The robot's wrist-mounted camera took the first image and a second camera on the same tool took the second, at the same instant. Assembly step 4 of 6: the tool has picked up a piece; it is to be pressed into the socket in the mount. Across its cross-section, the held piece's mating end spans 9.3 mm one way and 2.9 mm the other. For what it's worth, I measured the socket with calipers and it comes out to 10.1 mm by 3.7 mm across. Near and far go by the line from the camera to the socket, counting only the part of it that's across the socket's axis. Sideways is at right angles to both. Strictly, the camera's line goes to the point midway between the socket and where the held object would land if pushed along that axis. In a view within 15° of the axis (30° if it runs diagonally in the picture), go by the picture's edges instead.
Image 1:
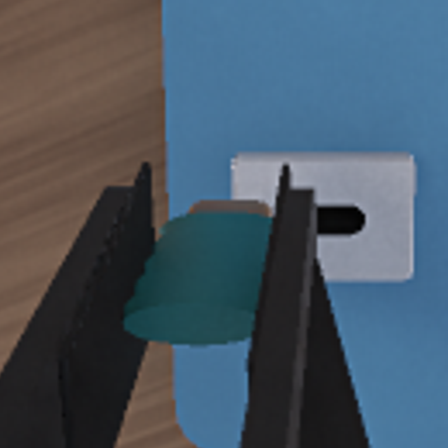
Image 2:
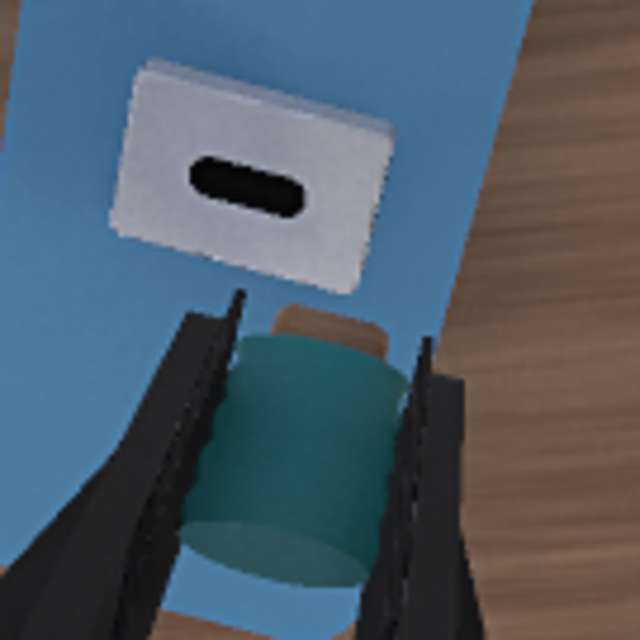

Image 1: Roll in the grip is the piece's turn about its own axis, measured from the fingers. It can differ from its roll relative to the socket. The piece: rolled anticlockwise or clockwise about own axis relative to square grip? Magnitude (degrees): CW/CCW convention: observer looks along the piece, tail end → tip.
0°

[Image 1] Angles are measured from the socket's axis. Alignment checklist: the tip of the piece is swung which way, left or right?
right

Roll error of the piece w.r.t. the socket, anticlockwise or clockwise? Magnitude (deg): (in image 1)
0°

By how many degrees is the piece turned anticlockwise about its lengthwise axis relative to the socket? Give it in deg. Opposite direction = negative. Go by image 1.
0

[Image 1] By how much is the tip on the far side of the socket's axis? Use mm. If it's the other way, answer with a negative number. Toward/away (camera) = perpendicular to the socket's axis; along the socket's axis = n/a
-3

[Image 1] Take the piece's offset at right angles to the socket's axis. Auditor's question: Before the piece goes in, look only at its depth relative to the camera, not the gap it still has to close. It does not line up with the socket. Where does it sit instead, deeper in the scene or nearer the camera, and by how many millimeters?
Nearer the camera, 3 mm
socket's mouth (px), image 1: (323, 220)
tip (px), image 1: (231, 212)
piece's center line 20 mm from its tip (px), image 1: (210, 275)
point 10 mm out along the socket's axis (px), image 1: (322, 244)
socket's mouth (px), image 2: (247, 187)
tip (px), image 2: (332, 329)
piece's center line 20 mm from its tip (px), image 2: (299, 455)
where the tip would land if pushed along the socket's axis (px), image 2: (353, 263)
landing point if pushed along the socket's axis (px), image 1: (237, 185)
